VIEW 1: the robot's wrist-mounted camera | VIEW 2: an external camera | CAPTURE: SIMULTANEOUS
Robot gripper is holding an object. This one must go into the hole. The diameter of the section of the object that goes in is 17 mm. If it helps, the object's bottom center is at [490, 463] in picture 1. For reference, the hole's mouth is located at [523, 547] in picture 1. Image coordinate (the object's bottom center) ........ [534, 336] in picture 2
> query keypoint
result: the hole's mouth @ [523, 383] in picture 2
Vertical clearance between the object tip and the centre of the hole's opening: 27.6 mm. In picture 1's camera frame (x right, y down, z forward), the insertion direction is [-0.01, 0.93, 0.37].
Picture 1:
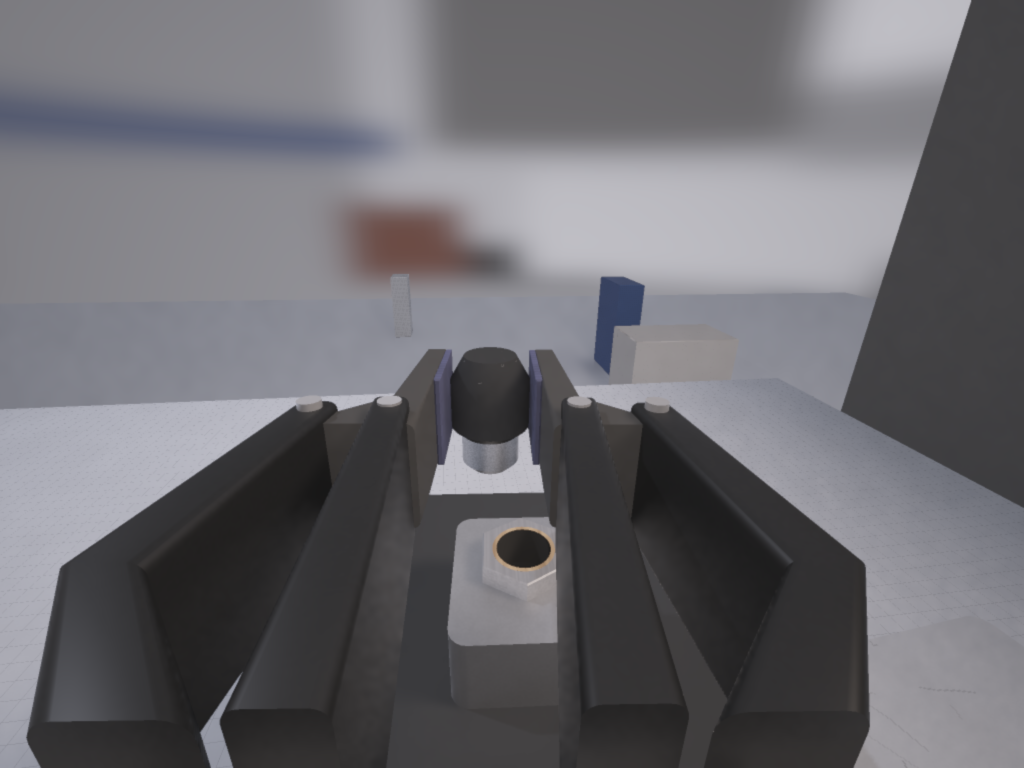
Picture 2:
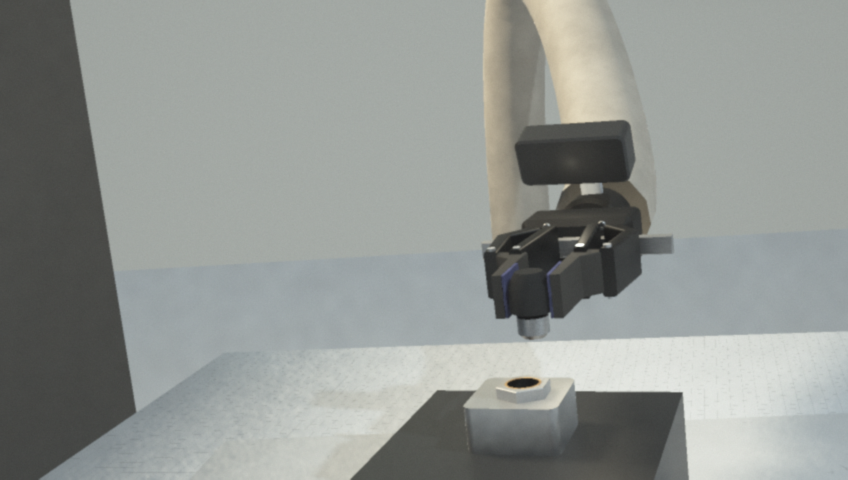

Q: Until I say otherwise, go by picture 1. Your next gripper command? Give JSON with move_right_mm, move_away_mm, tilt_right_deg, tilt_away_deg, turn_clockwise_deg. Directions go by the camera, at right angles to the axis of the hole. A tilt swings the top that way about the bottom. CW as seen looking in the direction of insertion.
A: {"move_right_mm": 10.7, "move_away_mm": -5.7, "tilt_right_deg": 0, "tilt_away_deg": 0, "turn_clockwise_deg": 0}
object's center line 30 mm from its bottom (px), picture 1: [490, 372]
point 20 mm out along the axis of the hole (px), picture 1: [525, 495]
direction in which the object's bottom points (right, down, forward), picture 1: [-0.01, 0.93, 0.37]
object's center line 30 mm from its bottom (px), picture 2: [529, 280]
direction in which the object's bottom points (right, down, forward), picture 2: [0.11, 0.98, 0.17]
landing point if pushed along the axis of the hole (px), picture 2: [539, 386]
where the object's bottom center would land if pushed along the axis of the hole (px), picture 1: [490, 535]
